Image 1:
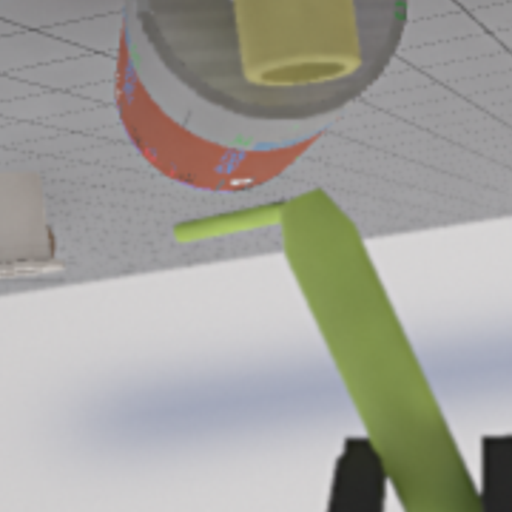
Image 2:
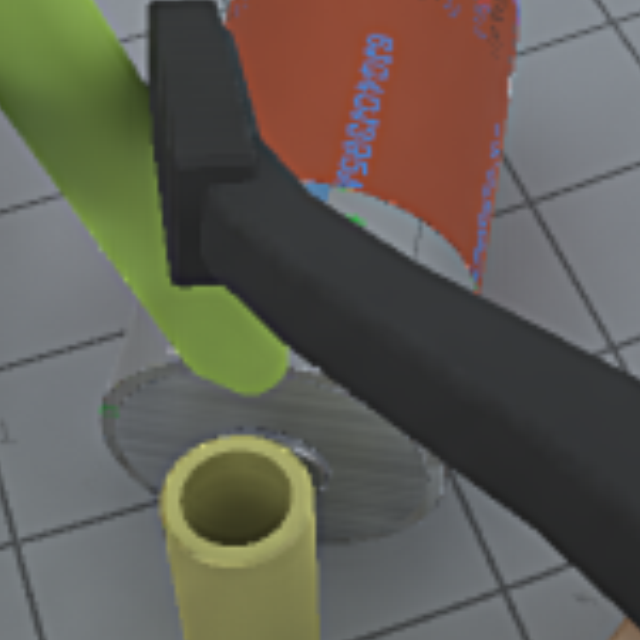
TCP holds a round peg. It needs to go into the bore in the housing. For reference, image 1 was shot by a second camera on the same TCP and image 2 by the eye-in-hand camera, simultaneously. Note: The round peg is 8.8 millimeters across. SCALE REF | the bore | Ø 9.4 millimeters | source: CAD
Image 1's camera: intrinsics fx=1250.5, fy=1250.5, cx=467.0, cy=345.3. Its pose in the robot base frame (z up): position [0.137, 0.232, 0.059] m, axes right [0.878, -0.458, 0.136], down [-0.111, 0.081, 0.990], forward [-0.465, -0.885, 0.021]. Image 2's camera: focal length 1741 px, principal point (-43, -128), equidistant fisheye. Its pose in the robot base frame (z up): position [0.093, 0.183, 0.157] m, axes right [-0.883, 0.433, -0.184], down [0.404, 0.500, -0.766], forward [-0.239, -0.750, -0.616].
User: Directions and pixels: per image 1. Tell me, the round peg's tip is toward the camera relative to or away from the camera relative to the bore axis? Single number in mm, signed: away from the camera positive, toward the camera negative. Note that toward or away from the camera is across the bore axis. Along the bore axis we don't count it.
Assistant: 4.5
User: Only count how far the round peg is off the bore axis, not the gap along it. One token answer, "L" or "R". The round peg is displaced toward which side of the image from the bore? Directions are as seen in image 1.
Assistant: L
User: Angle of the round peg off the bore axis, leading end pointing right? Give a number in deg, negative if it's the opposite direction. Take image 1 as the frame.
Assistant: -17
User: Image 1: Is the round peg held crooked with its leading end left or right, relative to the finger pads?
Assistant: Left
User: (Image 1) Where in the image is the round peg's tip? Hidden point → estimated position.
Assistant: (300, 198)
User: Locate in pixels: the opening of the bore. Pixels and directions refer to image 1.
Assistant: (303, 72)
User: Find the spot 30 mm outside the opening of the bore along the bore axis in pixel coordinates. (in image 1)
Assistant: (341, 343)
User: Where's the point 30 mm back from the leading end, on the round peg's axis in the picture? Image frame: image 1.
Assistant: (412, 438)
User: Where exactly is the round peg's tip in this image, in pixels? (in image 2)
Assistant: (256, 366)
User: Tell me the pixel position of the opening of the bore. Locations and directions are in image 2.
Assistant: (236, 497)
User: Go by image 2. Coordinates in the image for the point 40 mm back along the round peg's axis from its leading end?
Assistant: (34, 37)
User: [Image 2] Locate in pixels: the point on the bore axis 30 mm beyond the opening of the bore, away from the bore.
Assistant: (209, 284)
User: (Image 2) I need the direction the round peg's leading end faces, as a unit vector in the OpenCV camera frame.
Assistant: [0.46, 0.70, 0.54]
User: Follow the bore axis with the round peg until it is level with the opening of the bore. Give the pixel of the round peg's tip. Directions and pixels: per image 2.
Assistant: (264, 451)
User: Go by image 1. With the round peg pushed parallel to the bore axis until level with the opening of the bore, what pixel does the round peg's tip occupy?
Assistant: (284, 83)
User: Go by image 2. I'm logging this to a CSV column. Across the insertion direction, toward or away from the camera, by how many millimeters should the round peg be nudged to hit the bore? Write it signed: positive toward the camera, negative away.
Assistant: 4.2
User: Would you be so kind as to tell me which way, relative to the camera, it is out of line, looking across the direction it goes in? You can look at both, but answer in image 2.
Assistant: Away from the camera
